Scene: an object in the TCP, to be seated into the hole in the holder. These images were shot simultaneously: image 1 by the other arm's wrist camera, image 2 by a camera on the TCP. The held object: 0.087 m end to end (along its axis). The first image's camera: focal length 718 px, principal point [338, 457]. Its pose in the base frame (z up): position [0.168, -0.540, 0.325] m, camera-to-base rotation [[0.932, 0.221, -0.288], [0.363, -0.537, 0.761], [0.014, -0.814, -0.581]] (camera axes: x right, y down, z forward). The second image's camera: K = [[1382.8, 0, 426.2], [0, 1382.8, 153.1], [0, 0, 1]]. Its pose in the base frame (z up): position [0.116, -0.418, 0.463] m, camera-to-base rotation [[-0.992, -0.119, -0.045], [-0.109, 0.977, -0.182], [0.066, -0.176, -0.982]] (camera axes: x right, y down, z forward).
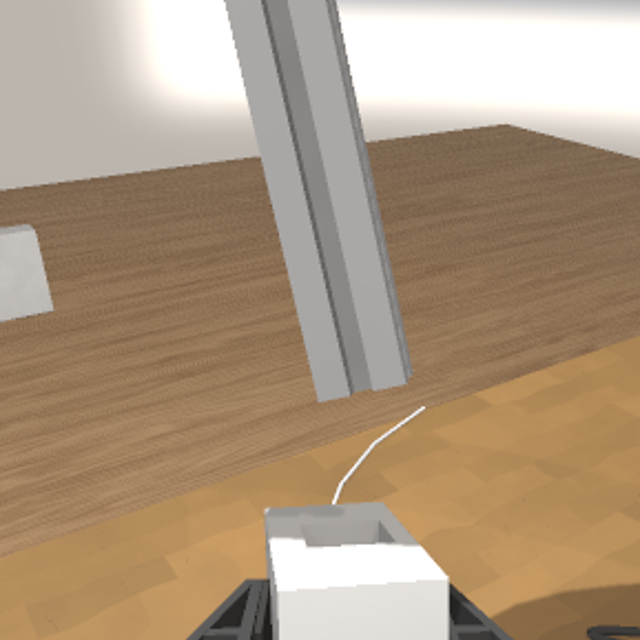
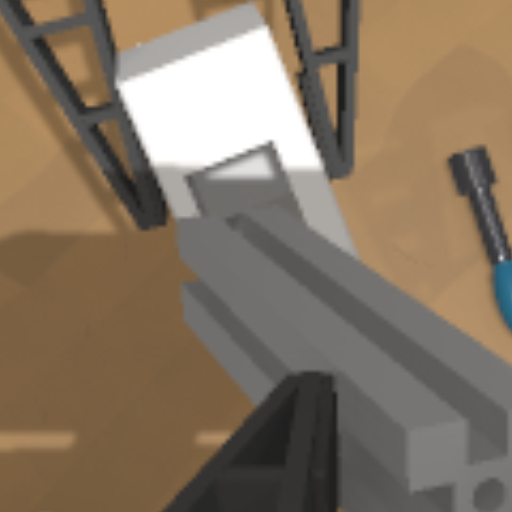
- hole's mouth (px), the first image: [345, 533]
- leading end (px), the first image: [367, 387]
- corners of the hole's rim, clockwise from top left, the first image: [299, 524], [378, 519], [396, 542], [307, 548]
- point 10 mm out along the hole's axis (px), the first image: [343, 478]
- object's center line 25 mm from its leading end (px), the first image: [335, 241]
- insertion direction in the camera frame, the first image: [0.02, 0.98, 0.17]
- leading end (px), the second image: [230, 262]
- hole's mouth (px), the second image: [245, 200]
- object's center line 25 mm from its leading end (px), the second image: [281, 307]
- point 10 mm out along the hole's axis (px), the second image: [251, 218]
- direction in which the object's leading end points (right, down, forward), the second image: [-0.39, -0.16, 0.91]
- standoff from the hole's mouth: 26.1 mm
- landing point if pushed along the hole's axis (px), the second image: [219, 211]
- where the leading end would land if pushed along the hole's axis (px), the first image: [370, 531]
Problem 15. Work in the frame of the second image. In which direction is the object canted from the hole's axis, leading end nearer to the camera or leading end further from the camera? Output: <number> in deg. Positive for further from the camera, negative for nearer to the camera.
1
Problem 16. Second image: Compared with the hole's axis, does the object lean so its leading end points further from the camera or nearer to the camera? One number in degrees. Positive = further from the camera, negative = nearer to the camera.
1
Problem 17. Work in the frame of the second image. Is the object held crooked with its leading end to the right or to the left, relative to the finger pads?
left
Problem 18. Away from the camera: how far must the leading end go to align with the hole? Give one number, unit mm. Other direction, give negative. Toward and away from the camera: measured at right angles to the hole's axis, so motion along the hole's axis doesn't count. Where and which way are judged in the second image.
-0.7
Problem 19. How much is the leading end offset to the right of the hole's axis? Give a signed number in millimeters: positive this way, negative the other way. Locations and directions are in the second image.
-4.6
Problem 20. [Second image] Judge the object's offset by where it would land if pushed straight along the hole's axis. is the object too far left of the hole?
yes
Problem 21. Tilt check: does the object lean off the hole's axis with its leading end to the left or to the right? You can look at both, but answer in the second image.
left
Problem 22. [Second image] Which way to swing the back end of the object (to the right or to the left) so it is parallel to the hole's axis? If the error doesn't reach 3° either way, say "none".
left
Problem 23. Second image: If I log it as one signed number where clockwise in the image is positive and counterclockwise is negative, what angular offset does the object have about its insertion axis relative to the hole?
19°
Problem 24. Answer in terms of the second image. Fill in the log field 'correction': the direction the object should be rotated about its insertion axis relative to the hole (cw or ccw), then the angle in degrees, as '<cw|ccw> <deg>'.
ccw 19
